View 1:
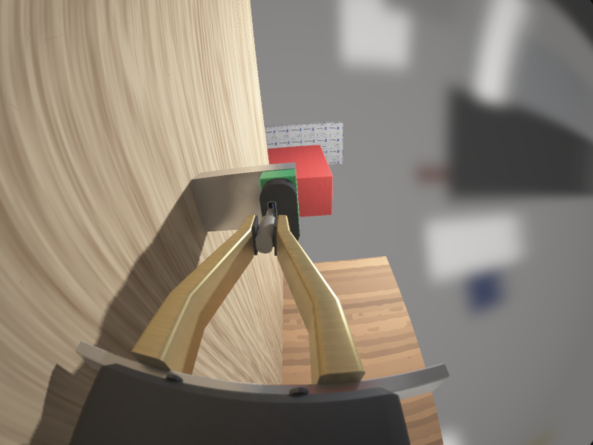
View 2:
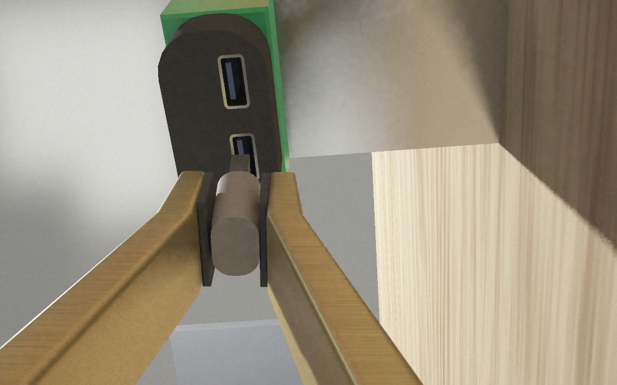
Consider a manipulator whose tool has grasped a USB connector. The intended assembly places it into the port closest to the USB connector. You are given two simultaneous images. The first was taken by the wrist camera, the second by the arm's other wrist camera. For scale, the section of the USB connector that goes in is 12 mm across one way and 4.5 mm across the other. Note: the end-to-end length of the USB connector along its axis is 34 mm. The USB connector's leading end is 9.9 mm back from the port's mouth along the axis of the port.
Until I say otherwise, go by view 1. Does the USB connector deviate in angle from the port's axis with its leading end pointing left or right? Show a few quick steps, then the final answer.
Leading end at (271, 215)
30 mm back along its center line: (265, 239)
If it were straight, that would be at (267, 237)
The difference has a component of 2.0 px left
At about 1.69 px/mm, that's 2.0 / 1.69 = 1.2 mm
Its rear end leans asin(1.2 / 30) = 2° that way, so its leading end points right
Answer: right

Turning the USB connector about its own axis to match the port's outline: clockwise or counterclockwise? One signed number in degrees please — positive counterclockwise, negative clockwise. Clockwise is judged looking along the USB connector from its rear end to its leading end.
5

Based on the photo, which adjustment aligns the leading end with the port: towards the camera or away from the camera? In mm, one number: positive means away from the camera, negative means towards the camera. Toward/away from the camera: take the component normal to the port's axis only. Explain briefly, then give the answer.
View 1: leading end at (271, 215), port at (272, 210)
View 2: leading end at (241, 176), port at (244, 157)
Let g be the gap along the axis, d the offset away from view 1's camera, and s the offset to the right in view 1
s ≈ 0.0 mm
In view 1 it looks 4.0 mm out along the axis: 0.41 g + 0.91 d = 4.0
In view 2 it looks 4.7 mm out along the axis: 0.46 g - 0.89 d + 0.01 s = 4.7
Solving: g = 10.0 mm, d = -0.1 mm
Answer: 0.1

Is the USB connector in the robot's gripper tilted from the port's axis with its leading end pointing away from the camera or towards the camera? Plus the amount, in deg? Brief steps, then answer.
If it were straight, the USB connector would be seen about 26° from end-on
It's seen about 30° from end-on
Its rear end leans 30 - 26 = 4° away from the camera, so its leading end points towards the camera
Answer: 4° towards
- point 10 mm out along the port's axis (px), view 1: (271, 215)
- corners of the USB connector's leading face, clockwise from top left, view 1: (267, 208), (274, 208), (274, 223), (268, 222)
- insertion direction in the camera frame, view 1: [0.00, -0.46, 0.89]
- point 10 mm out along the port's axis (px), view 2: (241, 175)
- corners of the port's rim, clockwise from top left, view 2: (232, 137), (251, 135), (257, 177), (238, 179)
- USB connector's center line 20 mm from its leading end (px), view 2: (238, 214)
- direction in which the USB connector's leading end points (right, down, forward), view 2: [-0.06, -0.45, 0.89]
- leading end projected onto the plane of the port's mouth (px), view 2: (244, 158)
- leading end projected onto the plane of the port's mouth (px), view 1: (272, 209)
